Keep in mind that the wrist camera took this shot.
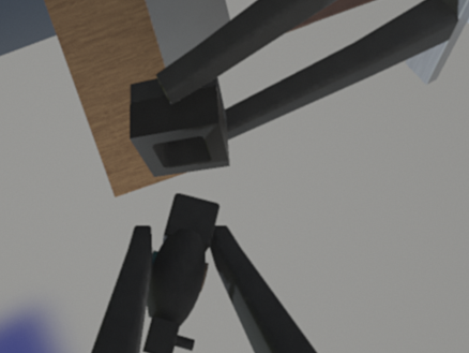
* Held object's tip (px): (195, 204)
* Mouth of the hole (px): (182, 153)
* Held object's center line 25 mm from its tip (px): (180, 262)
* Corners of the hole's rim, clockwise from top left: (152, 145), (203, 136), (211, 161), (165, 168)
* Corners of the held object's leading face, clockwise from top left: (176, 192), (219, 203), (213, 215), (173, 205)
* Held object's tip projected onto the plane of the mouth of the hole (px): (194, 173)
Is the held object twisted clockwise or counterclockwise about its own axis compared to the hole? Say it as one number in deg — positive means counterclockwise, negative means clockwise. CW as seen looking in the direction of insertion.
-18
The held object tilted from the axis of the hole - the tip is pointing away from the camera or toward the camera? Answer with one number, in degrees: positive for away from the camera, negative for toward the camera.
-4
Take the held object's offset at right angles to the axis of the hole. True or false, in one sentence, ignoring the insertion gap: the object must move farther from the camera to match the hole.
False, it must not move farther from the camera.
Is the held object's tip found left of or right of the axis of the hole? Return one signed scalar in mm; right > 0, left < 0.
4.2
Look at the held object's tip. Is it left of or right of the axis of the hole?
Right
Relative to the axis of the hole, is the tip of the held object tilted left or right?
Right
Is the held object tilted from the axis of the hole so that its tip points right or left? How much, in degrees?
Right, 16°
